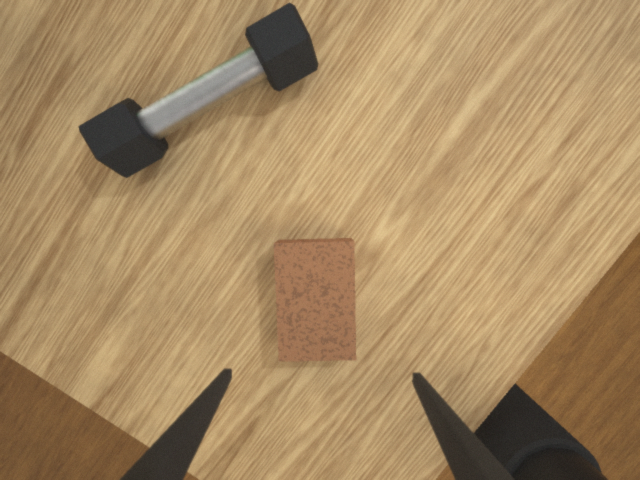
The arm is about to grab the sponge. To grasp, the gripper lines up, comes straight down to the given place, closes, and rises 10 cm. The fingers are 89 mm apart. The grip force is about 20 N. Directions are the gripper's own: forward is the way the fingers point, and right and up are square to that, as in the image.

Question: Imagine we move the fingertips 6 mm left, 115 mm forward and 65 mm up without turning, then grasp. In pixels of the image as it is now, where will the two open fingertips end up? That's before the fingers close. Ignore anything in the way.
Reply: (264, 227) and (370, 228)

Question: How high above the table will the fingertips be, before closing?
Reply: 12 mm

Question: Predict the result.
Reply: The fingers miss it, and close on air.

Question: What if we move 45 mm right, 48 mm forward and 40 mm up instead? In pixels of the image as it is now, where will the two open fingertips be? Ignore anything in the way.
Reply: (323, 275) and (464, 277)

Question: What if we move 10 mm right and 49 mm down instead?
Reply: (252, 465) and (427, 470)

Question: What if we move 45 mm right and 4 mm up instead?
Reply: (322, 367) and (505, 371)

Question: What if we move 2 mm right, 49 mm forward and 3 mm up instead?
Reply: (256, 329) and (393, 332)
